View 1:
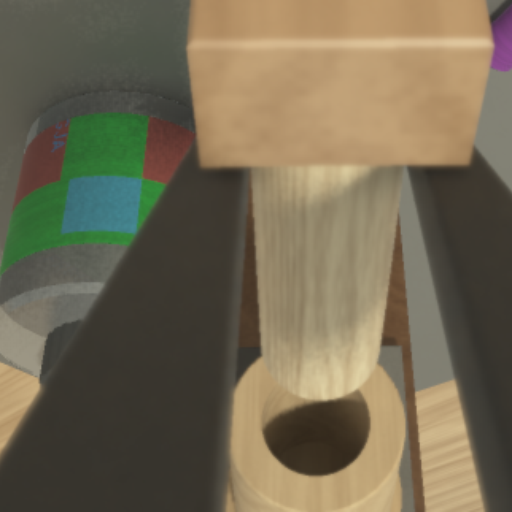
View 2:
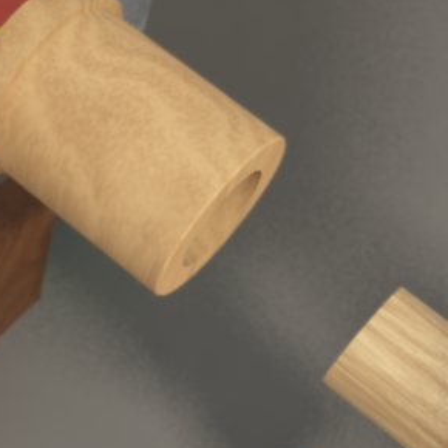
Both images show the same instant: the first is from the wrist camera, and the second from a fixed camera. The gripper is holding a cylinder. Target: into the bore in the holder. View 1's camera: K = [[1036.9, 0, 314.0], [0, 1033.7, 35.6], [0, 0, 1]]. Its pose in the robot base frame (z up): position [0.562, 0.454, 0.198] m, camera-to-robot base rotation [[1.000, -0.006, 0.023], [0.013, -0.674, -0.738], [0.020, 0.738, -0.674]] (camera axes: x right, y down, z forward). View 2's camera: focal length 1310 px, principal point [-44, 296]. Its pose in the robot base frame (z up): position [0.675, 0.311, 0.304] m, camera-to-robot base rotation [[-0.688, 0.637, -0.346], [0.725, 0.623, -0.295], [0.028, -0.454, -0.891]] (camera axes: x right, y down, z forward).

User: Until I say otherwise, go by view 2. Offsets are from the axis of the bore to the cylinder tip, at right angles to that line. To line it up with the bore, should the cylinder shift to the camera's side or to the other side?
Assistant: the camera's side
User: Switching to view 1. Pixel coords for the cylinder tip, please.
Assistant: [320, 342]
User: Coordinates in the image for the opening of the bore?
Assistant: [315, 420]
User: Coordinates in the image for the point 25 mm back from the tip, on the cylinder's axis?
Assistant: [323, 261]
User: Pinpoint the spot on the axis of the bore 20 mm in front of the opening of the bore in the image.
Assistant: [317, 371]
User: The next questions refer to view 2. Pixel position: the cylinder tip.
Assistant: [361, 334]
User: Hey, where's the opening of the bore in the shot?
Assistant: [222, 219]
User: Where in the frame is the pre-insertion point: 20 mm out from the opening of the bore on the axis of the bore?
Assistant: [323, 297]
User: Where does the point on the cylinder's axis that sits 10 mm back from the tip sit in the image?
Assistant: [415, 376]
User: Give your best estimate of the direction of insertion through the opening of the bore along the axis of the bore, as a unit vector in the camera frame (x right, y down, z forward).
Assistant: [-0.72, -0.62, 0.29]
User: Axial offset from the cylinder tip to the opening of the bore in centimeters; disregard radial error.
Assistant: 2.80 cm
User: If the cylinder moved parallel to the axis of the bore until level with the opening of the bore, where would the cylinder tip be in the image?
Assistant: [219, 224]
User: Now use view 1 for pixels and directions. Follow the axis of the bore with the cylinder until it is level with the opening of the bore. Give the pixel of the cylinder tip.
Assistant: [317, 414]
